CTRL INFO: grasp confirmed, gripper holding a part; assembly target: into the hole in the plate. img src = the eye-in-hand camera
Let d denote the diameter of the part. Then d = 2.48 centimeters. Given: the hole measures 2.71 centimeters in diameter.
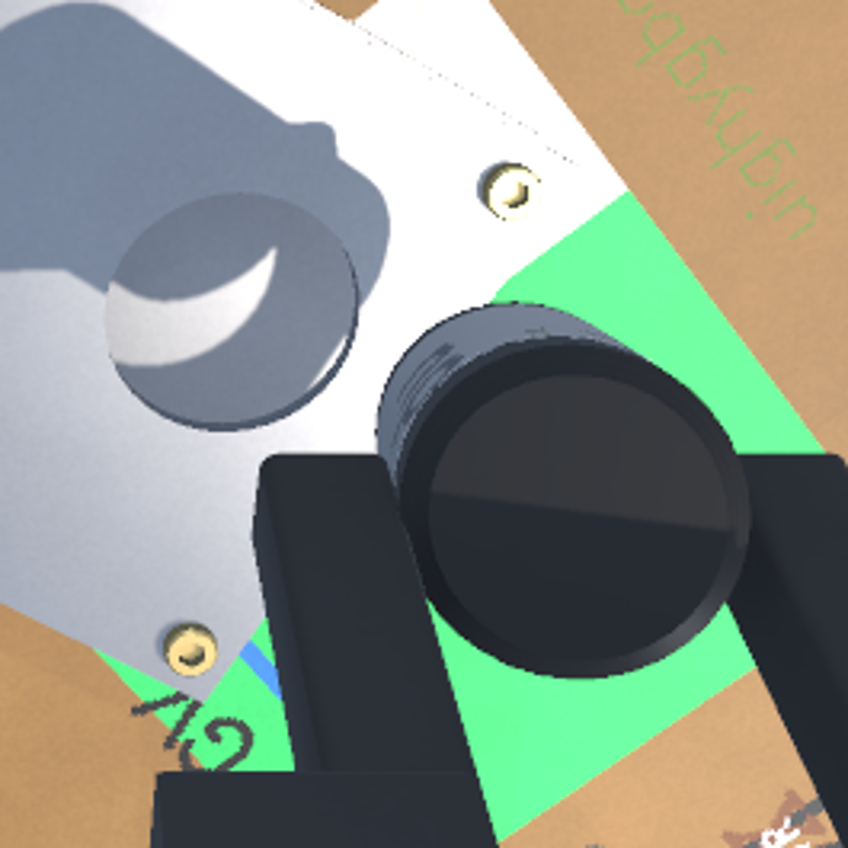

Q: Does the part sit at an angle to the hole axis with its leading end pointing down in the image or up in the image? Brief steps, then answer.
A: Leading end at (511, 432)
30 mm back along its center line: (562, 500)
If it were straight, that would be at (643, 606)
The difference has a component of 96.6 px up in the image
At about 11.76 px/mm, that's 96.6 / 11.76 = 8.2 mm
Its rear end leans asin(8.2 / 30) = 16° that way, so its leading end points down in the image
Answer: down
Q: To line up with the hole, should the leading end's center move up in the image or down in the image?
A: up
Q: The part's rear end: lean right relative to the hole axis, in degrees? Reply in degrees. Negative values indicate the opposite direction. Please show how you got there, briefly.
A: Leading end at (511, 432)
30 mm back along its center line: (562, 500)
If it were straight, that would be at (643, 606)
The difference has a component of 83.4 px left
At about 12.92 px/mm, that's 83.4 / 12.92 = 6.5 mm
Its rear end leans asin(6.5 / 30) = 13° that way, so its leading end points right
Answer: -13
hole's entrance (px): (232, 315)
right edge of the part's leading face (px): (628, 434)
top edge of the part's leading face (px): (517, 321)
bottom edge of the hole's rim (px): (226, 432)
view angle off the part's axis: 12 degrees
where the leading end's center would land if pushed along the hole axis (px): (430, 327)
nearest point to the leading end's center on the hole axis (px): (284, 419)
